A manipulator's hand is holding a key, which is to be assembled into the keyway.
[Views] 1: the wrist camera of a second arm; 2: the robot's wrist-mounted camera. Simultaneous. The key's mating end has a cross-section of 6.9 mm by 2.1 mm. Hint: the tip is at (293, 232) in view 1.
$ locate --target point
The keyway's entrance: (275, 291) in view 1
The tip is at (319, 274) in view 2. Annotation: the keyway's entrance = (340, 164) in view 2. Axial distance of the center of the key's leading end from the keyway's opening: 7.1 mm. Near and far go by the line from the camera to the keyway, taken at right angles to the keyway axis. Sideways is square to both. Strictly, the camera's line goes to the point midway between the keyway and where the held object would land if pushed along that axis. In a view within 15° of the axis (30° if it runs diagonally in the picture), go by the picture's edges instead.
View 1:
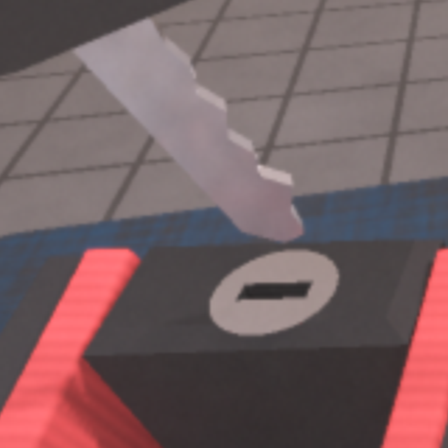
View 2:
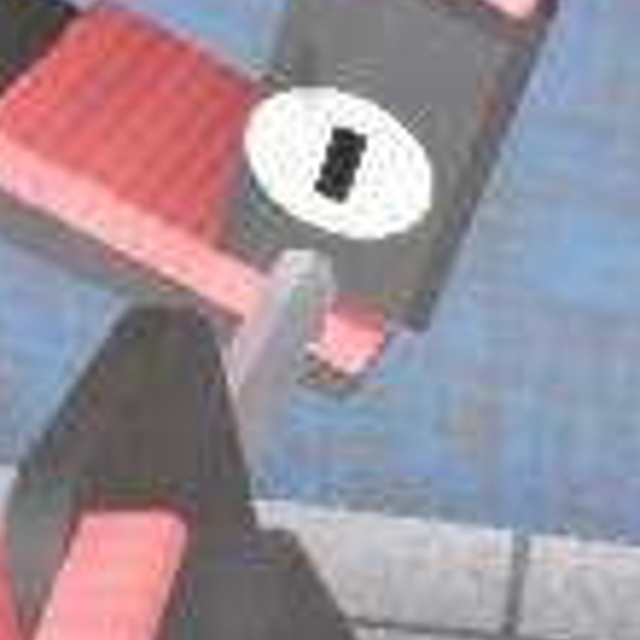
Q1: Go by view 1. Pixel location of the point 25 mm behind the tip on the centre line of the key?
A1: (107, 20)

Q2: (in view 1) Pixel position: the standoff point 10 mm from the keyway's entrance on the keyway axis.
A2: (230, 219)

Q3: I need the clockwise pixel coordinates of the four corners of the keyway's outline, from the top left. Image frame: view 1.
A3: (244, 284), (313, 281), (306, 298), (235, 300)

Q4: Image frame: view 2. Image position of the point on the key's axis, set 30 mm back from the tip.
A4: (193, 503)

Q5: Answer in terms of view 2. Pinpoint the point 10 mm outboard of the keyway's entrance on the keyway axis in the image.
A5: (307, 249)

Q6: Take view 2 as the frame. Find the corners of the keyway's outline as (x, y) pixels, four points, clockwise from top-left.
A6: (335, 120), (370, 135), (345, 207), (311, 192)

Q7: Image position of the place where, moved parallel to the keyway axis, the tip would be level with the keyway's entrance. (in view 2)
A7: (342, 214)

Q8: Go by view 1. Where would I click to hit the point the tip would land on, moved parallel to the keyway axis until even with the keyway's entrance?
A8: (321, 281)

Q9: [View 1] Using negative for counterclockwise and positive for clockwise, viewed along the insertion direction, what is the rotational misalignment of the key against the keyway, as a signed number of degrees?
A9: -24°

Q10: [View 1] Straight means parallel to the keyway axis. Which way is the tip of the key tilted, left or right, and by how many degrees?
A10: Right, 10 degrees
